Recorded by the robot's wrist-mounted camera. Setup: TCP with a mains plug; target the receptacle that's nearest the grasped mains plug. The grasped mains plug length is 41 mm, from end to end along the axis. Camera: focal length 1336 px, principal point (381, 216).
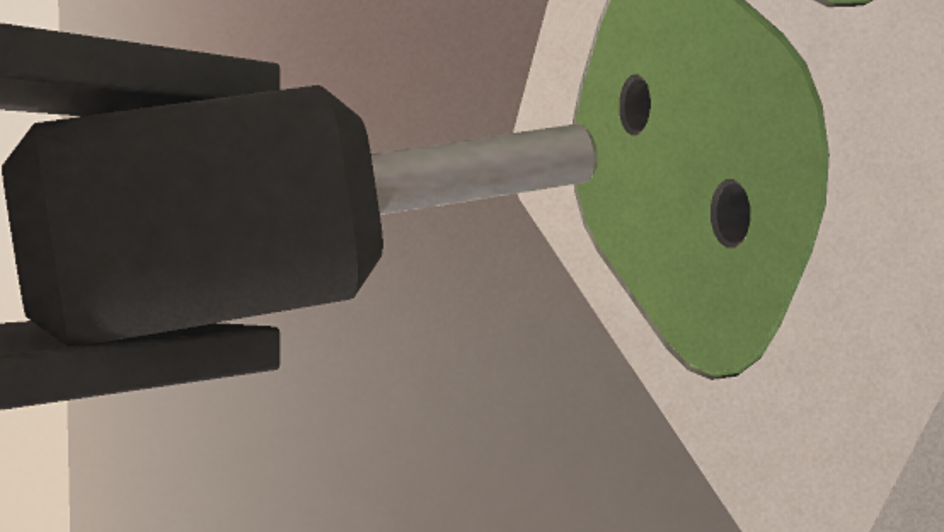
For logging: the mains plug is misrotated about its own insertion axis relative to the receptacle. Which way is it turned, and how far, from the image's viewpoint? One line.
counterclockwise 34.0 degrees

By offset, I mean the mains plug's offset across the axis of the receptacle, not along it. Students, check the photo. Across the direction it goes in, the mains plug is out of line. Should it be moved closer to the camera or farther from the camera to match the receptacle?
Farther

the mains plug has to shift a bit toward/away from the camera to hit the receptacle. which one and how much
away, 9 mm

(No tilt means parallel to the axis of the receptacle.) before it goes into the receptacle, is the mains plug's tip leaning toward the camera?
yes

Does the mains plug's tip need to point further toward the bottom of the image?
Yes
